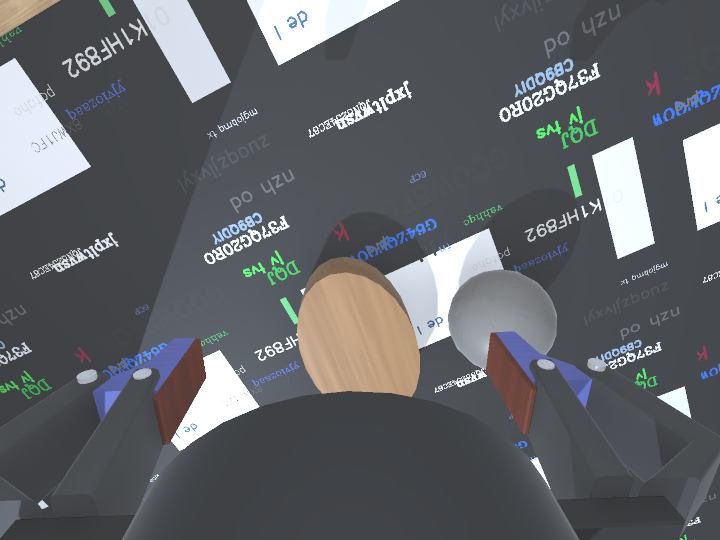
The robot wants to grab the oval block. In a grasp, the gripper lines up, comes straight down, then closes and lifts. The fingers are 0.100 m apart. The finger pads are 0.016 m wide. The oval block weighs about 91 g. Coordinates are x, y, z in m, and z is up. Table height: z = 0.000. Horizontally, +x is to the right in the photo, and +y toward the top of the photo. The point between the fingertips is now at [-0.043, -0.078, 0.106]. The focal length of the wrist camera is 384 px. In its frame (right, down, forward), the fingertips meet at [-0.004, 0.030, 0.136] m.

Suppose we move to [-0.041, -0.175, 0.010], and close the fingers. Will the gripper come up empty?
Yes

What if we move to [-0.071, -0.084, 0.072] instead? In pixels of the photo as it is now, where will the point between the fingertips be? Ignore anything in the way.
[283, 324]

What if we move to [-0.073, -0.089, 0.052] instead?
[286, 313]
